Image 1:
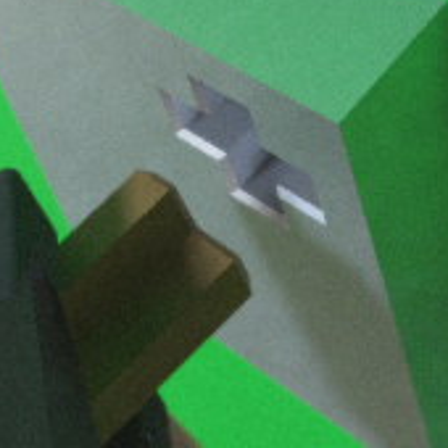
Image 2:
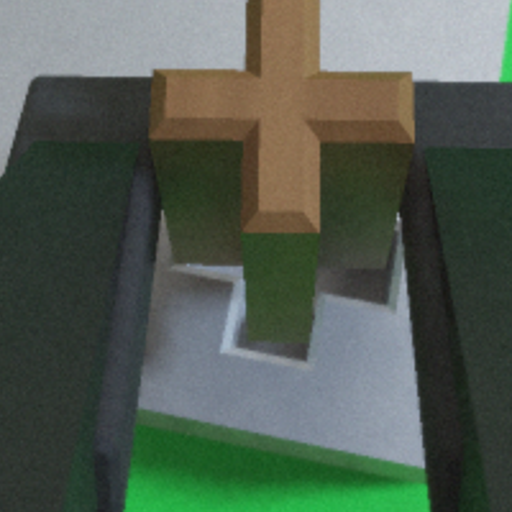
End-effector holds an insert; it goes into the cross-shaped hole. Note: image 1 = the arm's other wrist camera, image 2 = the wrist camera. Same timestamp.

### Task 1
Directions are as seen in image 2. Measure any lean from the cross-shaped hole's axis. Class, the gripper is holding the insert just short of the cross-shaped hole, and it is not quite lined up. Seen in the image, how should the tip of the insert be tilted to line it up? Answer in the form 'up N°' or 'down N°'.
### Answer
up 5.2°
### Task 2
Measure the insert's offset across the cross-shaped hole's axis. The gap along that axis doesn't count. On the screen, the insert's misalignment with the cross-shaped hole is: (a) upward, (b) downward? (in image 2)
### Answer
(b) downward
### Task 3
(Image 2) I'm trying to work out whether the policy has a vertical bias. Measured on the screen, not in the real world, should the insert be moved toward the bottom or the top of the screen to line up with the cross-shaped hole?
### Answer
Top
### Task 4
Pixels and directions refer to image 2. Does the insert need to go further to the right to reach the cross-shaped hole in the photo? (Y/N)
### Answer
Y
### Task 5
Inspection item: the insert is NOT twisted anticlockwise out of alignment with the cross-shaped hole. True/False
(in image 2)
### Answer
False
